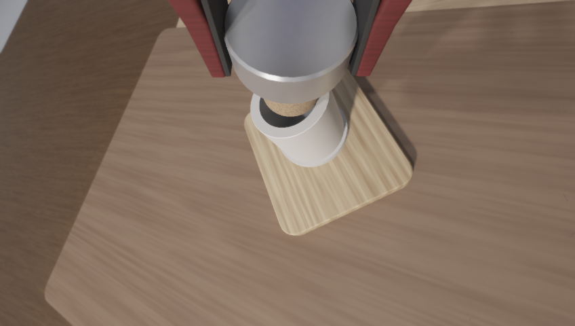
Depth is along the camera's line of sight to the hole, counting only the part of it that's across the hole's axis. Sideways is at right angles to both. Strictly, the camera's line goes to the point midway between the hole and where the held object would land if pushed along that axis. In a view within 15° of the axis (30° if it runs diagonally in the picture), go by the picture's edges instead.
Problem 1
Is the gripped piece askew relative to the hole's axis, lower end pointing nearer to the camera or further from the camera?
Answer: Further

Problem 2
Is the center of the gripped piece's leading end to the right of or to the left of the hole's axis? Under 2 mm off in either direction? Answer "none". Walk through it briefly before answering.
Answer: Lower end at (290, 90), hole at (287, 98)
Gap along the axis ≈ 6.9 mm
Pushed straight in, it lands at (295, 97)
Its miss has a component of 6.8 px to the right
Scale that way ≈ 1.88 px/mm
Offset = 6.8 / 1.88 = 3.6 mm
Final answer: Right

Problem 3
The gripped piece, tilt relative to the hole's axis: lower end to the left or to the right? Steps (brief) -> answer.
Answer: Lower end at (290, 90)
30 mm back along its center line: (290, 48)
If it were straight, that would be at (263, 50)
The difference has a component of 22.8 px to the right
At about 2.58 px/mm, that's 22.8 / 2.58 = 8.8 mm
Its tail end leans asin(8.8 / 30) = 17° that way, so its lower end points to the left
Final answer: Left

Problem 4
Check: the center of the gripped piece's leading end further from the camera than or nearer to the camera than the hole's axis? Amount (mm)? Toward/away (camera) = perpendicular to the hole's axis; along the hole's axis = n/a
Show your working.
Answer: Lower end at (290, 90), hole at (287, 98)
Gap along the axis ≈ 6.9 mm
Pushed straight in, it lands at (295, 97)
Its miss has a component of 4.2 px nearer to the camera
Scale that way ≈ 1.5 px/mm
Offset = 4.2 / 1.5 = 2.8 mm
Final answer: Nearer, 2.8 mm
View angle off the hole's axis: 38°
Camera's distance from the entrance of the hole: 13.8 cm
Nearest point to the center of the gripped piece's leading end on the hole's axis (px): (282, 91)
